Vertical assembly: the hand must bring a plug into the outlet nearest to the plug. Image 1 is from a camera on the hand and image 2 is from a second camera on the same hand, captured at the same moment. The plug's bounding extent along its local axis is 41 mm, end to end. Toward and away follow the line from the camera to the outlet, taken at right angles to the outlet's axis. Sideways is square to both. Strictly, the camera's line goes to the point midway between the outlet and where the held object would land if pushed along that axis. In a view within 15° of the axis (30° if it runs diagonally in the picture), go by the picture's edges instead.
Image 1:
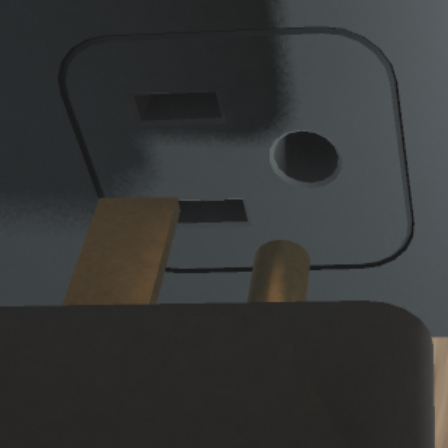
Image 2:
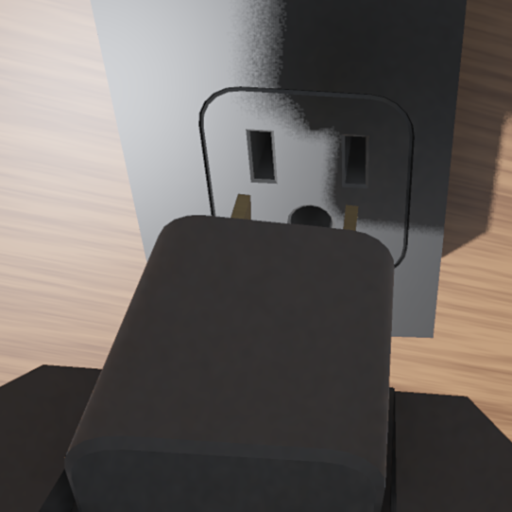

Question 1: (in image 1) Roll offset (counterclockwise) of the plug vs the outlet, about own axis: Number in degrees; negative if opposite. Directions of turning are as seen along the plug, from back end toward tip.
-4

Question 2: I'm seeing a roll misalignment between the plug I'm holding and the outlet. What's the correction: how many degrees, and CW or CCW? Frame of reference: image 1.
4° CCW

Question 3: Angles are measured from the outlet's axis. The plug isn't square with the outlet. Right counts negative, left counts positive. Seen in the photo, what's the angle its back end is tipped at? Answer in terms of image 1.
-3°

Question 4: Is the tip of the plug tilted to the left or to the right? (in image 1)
The tip is tilted to the left.

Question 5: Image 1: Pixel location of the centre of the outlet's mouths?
(245, 161)

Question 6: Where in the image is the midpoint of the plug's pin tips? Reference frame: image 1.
(214, 257)

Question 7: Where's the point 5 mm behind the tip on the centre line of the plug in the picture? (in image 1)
(206, 298)

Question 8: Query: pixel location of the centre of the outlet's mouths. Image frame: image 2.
(310, 190)

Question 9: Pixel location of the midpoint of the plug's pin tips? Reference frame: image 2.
(297, 249)

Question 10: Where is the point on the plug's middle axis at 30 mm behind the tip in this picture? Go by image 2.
(257, 457)

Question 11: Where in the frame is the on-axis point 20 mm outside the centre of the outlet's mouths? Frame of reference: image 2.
(290, 282)

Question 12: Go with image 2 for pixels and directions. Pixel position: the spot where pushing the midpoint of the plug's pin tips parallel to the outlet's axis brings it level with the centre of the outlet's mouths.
(309, 189)

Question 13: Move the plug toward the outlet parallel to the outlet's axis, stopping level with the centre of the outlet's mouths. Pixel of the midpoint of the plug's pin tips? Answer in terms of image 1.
(243, 162)
